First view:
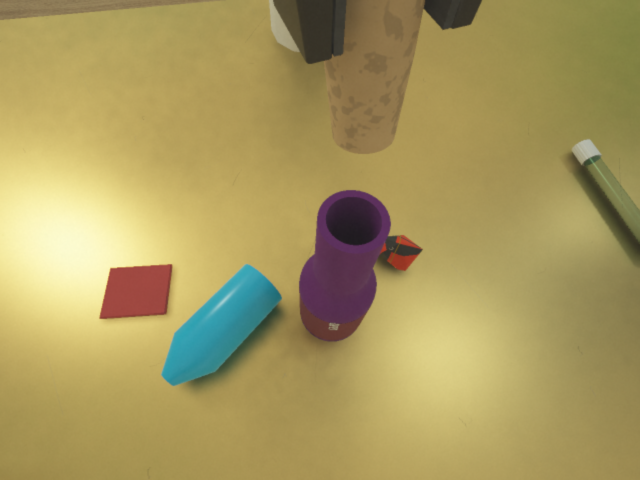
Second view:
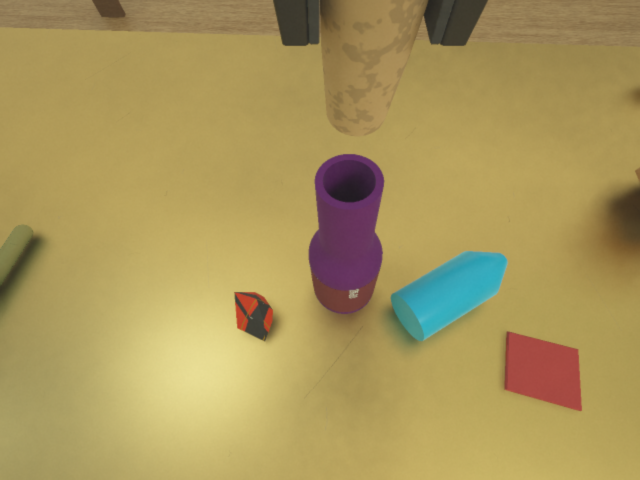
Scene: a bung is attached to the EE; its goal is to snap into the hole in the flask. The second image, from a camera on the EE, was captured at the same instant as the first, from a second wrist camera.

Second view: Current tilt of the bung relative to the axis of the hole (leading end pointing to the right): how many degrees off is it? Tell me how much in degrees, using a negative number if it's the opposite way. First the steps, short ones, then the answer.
Leading end at [356, 111]
20 mm back along its center line: [366, 40]
If it were straight, that would be at [361, 29]
The difference has a component of 5.8 px to the right
At about 5.16 px/mm, that's 5.8 / 5.16 = 1.1 mm
Its back end leans asin(1.1 / 20) = 3° that way, so its leading end points to the left
Answer: -3

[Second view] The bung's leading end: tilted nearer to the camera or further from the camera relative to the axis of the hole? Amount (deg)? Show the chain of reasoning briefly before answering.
If it were straight, the bung would be seen about 49° from end-on
It's seen about 40° from end-on
Its back end leans 49 - 40 = 9° nearer to the camera, so its leading end points further from the camera
Answer: 9 degrees further

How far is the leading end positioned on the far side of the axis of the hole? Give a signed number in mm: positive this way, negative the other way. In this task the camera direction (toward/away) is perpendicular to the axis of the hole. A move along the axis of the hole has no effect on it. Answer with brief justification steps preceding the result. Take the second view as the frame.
The second view: leading end at [356, 111], hole at [349, 180]
The first view: leading end at [363, 133], hole at [353, 220]
Let g be the gap along the axis, d the offset away from the second view's camera, and s the offset to the right in the second view
s ≈ 0.8 mm
In the second view it looks 17.1 mm out along the axis: 0.61 g + 0.79 d = 17.1
In the first view it looks 20.6 mm out along the axis: 0.53 g - 0.73 d - 0.43 s = 20.6
Solving: g = 33.6 mm, d = -4.3 mm
Answer: -4.3
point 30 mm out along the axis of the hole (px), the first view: [370, 156]
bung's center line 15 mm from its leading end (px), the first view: [367, 71]
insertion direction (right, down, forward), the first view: [-0.04, 0.47, 0.88]
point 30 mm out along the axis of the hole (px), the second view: [353, 109]
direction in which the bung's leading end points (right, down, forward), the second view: [0.00, 0.32, 0.95]
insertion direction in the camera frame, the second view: [0.04, 0.47, 0.88]
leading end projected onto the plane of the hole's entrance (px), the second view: [351, 190]
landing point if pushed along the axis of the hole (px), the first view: [347, 209]

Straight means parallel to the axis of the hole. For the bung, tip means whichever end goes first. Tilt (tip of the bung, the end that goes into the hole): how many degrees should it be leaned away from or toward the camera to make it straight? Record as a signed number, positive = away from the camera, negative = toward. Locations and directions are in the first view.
6°
